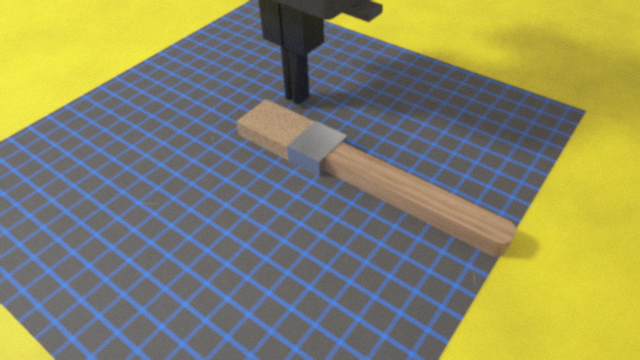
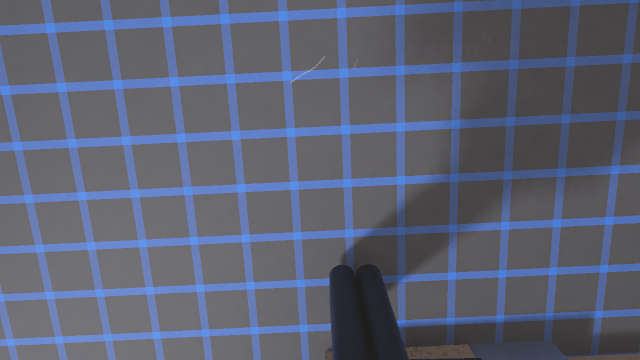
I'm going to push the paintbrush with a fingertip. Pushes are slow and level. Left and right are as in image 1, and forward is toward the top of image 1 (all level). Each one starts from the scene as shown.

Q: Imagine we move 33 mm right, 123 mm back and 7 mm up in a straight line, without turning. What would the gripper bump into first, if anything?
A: The paintbrush

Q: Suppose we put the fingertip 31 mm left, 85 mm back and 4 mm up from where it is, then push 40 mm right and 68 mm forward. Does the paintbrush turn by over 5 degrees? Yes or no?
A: Yes

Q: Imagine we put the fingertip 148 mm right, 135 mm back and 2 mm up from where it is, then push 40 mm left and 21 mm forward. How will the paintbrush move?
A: It slides along with almost no turn.

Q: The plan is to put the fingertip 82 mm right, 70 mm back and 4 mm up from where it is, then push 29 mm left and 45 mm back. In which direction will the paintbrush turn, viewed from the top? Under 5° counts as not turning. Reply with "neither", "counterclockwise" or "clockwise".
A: clockwise

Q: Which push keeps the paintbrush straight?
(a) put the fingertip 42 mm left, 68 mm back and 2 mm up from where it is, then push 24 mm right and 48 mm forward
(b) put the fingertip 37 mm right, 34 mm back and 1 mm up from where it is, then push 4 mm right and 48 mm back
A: (b)

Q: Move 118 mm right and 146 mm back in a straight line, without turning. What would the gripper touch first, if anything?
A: The paintbrush

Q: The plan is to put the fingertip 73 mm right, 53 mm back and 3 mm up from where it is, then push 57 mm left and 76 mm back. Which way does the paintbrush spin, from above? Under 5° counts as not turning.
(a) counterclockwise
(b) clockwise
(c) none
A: b

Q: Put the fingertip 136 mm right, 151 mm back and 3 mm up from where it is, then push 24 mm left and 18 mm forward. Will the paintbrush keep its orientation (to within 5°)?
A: Yes.

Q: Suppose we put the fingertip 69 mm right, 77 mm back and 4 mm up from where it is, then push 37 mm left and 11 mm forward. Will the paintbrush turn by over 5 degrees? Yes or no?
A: No

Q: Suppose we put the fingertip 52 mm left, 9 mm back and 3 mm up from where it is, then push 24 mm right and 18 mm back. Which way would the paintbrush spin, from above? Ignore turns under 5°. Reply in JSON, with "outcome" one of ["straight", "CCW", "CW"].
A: {"outcome": "straight"}

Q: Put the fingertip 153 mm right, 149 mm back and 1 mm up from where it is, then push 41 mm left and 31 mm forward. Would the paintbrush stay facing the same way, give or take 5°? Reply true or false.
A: true

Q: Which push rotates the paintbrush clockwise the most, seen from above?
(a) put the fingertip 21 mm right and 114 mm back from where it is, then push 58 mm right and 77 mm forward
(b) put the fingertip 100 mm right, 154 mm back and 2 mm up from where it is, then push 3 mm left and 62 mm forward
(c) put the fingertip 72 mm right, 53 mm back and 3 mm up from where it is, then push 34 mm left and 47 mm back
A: (c)

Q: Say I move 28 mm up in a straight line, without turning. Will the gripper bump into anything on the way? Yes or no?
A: No

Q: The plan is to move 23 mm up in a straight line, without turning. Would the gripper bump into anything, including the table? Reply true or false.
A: false
